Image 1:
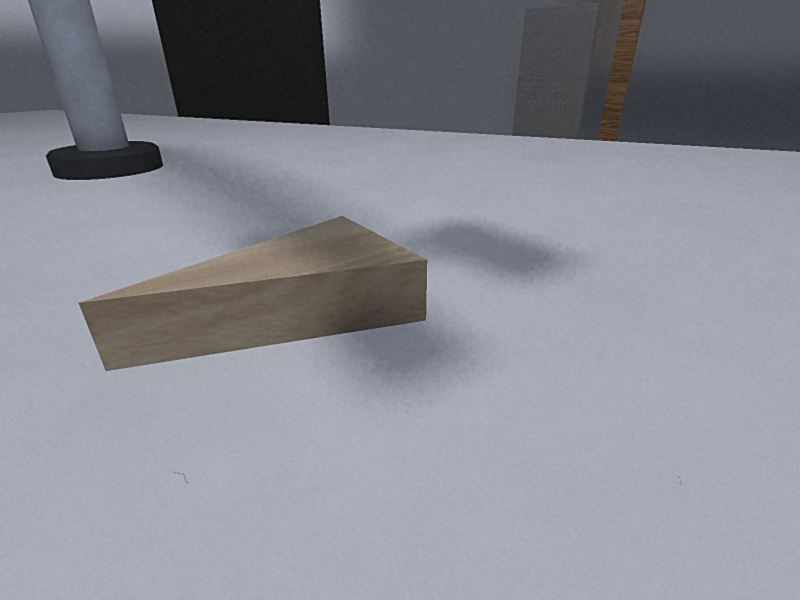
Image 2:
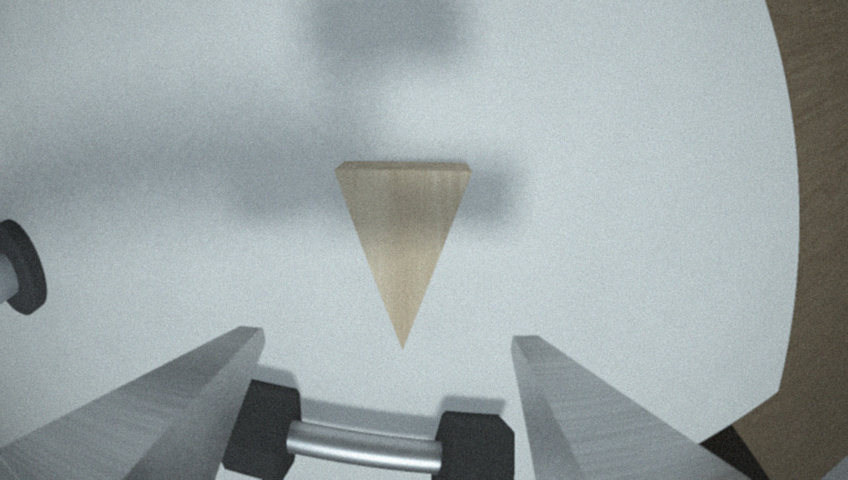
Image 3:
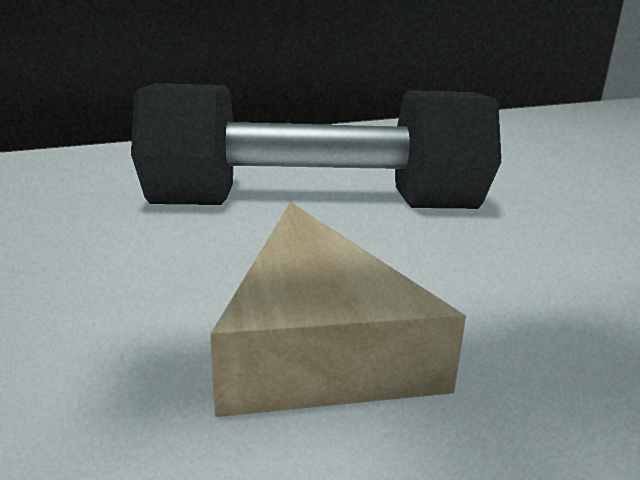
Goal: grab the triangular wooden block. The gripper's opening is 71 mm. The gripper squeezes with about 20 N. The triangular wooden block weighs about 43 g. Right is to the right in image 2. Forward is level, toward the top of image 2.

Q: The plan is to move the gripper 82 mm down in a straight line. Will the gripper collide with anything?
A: No.
